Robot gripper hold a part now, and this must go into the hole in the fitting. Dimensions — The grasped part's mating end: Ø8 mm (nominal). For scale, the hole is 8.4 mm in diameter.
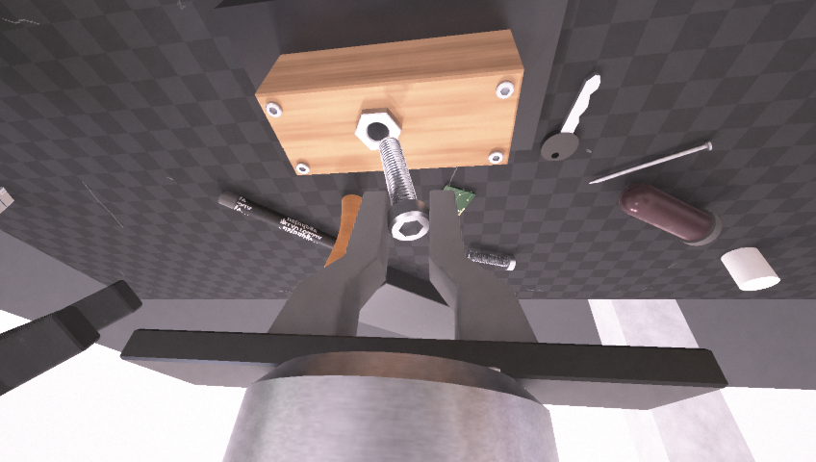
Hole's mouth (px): [377, 132]
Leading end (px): [389, 145]
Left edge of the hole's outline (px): [366, 130]
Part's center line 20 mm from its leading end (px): [399, 182]
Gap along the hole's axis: 8.2 mm
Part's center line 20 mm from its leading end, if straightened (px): [383, 184]
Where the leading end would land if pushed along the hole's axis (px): [391, 131]

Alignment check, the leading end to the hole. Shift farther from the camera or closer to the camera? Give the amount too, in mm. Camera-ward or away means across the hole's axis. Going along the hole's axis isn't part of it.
1.9 mm farther

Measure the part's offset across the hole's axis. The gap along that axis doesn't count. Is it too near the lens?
Yes

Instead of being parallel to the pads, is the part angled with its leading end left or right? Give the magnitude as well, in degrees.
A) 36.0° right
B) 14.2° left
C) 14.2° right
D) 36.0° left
B

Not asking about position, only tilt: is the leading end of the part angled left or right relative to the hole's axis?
Left

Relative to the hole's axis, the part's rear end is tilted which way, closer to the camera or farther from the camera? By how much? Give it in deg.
4.9° closer

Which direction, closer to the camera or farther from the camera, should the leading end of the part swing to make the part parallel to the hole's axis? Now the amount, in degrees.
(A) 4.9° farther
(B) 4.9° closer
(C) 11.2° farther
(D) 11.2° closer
B
